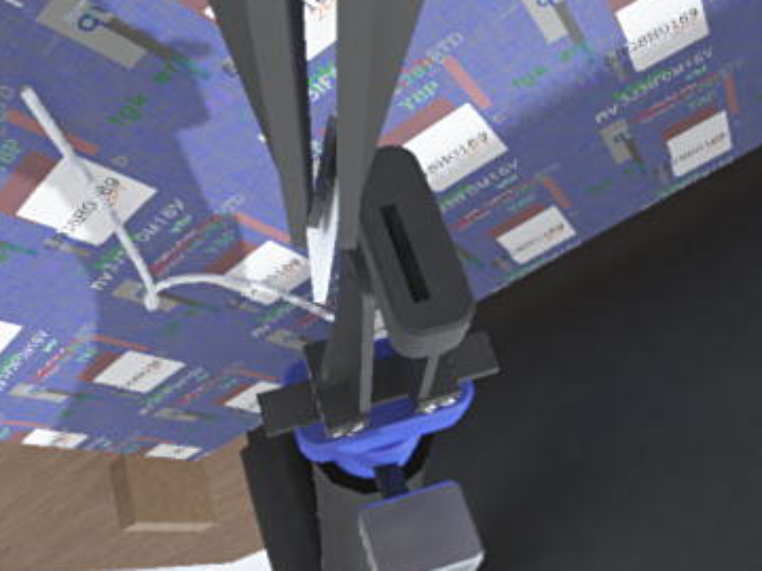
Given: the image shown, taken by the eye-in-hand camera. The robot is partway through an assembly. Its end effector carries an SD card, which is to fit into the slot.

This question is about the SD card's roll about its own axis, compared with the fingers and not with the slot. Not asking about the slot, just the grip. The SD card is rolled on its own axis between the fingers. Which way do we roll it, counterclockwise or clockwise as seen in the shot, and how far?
Counterclockwise, 8.1°
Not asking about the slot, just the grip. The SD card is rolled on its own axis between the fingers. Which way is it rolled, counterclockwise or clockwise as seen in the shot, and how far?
Clockwise, 8.1°
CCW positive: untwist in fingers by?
+8.1°
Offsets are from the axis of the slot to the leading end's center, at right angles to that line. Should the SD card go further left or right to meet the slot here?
right
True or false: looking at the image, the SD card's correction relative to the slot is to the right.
True
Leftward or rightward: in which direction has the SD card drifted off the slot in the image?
Leftward
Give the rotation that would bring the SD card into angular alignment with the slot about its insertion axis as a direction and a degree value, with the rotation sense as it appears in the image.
anticlockwise 24.3 deg
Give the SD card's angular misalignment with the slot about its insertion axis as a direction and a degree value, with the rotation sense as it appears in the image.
clockwise 24.3 deg
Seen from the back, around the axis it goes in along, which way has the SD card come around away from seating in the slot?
Clockwise
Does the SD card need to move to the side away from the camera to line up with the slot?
Yes
